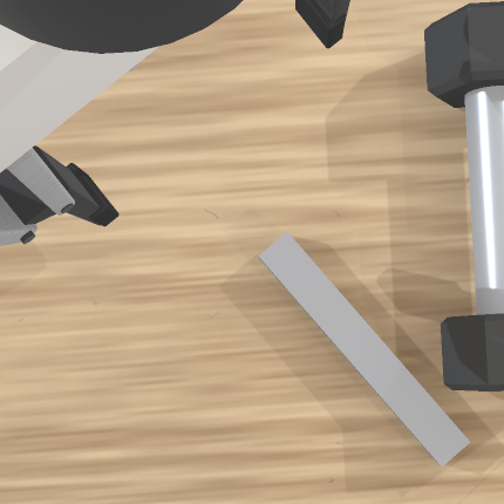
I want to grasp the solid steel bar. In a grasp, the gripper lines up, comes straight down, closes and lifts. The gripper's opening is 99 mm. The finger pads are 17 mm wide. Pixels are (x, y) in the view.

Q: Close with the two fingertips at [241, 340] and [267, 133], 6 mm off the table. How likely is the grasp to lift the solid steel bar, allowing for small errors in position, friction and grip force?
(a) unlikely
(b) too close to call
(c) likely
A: a
